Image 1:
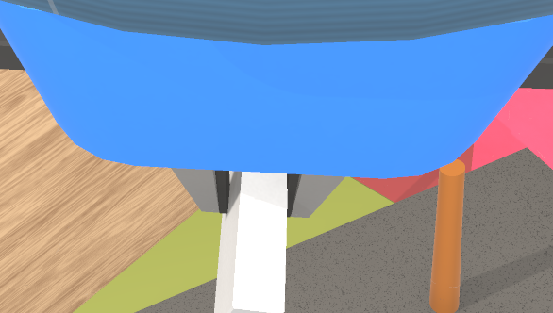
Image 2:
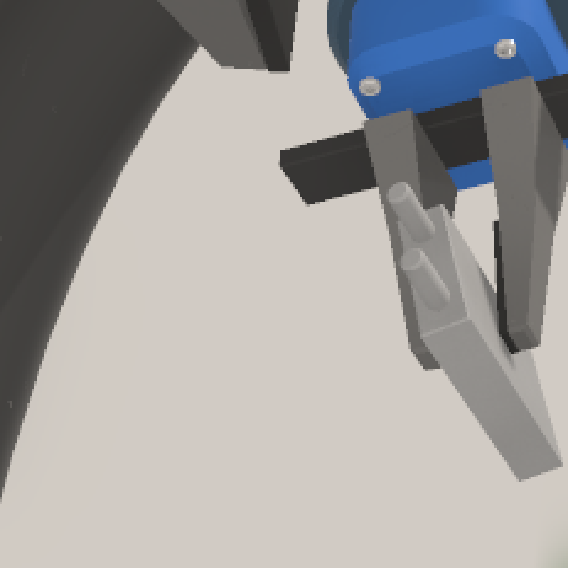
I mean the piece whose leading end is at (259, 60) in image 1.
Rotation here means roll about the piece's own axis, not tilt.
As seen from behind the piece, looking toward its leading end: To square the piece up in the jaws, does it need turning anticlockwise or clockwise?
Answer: Anticlockwise
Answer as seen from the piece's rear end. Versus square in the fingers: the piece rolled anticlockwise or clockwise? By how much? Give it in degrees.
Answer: 10° clockwise
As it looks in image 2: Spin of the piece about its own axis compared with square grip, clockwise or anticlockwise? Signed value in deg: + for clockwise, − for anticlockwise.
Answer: -10
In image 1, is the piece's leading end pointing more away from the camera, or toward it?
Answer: Away
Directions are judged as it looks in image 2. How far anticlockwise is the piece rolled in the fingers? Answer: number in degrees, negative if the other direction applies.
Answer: 10
